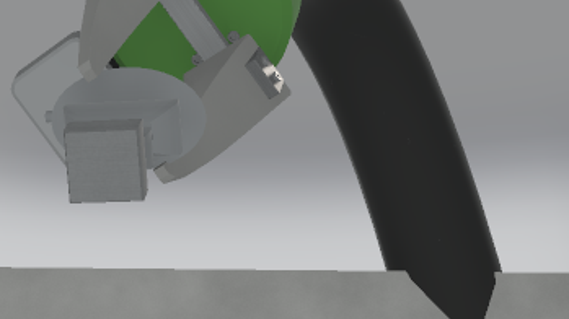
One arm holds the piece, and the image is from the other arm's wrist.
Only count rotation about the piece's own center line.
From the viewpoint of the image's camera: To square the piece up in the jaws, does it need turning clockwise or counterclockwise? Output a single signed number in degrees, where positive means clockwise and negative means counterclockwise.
-31
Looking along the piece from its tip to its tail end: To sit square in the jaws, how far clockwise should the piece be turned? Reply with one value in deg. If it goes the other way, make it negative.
-31
